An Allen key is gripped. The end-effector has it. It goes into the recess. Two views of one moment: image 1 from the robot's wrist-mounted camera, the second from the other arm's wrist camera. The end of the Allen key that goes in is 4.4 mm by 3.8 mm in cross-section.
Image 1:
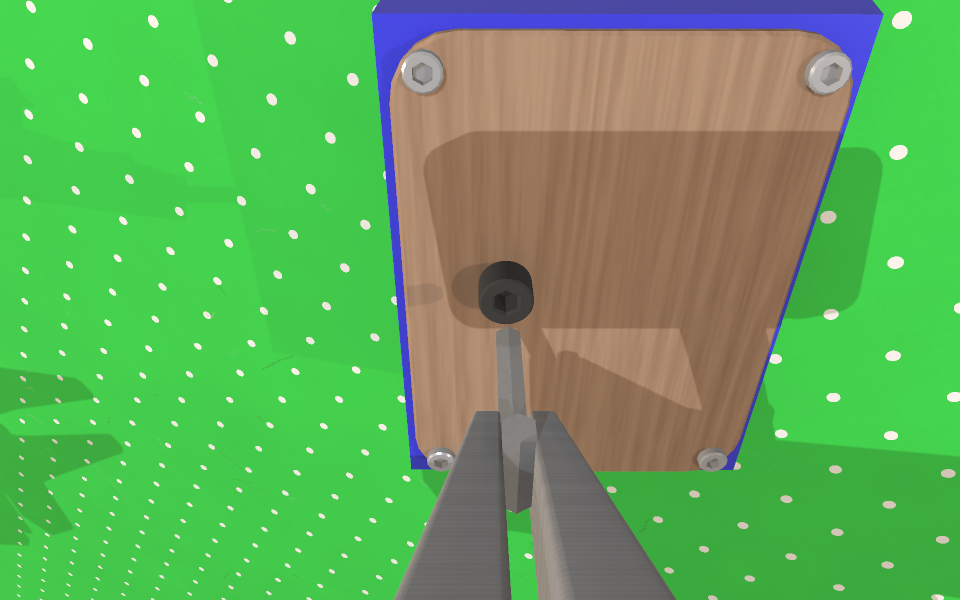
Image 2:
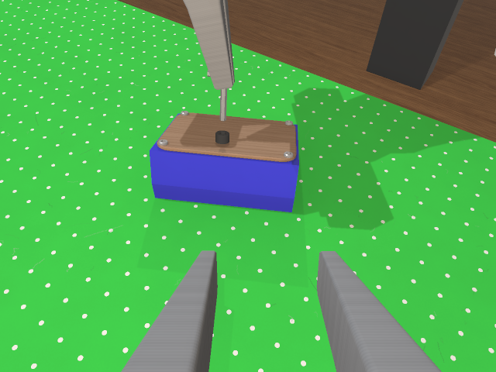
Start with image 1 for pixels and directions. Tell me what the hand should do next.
It's lined up and straight, so guide it straight in.
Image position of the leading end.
x=507, y=335
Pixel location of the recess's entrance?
x=506, y=303
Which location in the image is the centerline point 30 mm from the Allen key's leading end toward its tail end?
x=516, y=483
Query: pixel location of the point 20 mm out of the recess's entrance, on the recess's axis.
x=510, y=380
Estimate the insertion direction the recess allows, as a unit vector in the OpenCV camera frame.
[0.00, -0.57, 0.82]
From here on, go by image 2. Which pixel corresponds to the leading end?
x=222, y=120
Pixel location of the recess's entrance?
x=222, y=132
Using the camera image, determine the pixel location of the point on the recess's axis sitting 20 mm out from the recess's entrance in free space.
x=223, y=104
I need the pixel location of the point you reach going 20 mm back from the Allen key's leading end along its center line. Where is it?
x=223, y=91
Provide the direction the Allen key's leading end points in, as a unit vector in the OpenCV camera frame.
[-0.06, 0.86, 0.50]
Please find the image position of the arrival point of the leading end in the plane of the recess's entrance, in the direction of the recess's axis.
x=222, y=132
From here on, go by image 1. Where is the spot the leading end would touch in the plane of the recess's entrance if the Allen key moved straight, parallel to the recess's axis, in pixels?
x=506, y=303
